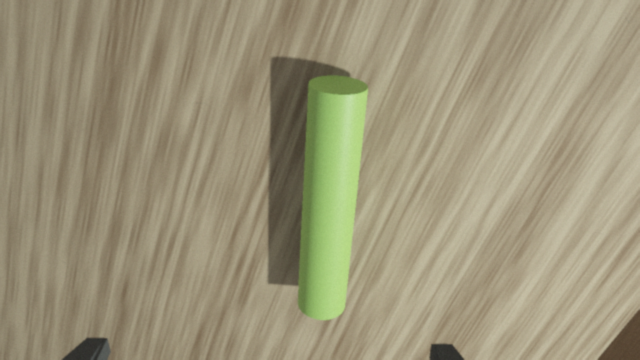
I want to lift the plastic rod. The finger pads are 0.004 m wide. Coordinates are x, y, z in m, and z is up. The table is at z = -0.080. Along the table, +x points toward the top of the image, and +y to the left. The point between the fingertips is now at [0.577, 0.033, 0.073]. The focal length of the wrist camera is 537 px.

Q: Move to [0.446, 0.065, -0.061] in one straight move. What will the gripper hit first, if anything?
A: Nothing

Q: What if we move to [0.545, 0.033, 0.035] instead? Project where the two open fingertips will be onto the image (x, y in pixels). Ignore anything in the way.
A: [170, 329] and [400, 333]

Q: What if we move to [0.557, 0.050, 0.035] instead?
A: [111, 301] and [349, 305]

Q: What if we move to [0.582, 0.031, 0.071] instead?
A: [119, 322] and [441, 328]

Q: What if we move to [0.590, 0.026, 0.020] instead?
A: [188, 187] and [430, 190]

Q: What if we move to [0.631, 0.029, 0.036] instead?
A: [139, 73] and [442, 78]
